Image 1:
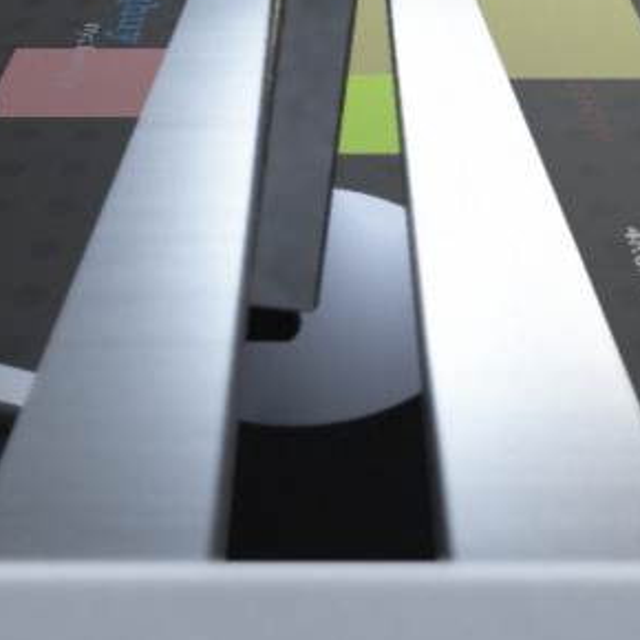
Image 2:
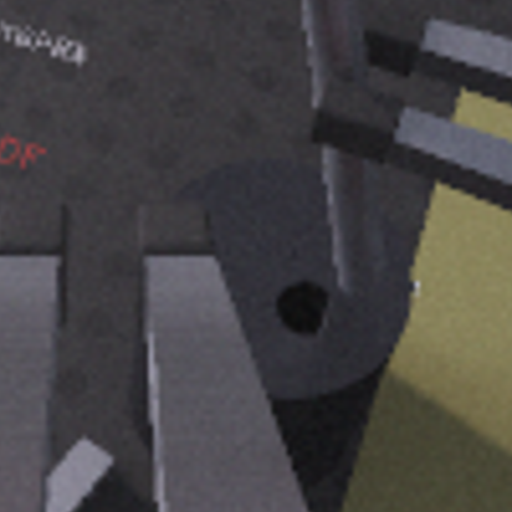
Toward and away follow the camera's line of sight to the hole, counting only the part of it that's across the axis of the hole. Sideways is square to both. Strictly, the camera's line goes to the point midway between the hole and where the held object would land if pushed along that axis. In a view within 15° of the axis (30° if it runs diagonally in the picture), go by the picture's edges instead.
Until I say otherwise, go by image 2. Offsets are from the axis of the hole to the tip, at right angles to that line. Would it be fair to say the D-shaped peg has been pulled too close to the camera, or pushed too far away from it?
pushed
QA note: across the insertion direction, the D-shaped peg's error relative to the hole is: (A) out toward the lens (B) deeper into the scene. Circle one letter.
B
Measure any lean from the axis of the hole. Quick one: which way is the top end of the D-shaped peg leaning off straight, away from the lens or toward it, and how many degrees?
Away from the lens, 7°
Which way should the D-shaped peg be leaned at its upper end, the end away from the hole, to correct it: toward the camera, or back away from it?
Toward the camera
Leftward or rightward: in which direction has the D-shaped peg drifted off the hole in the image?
Rightward
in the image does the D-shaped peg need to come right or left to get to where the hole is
left
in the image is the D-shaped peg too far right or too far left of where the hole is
too far right
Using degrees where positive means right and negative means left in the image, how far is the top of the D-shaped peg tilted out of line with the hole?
-17°
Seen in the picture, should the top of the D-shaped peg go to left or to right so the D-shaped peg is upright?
right
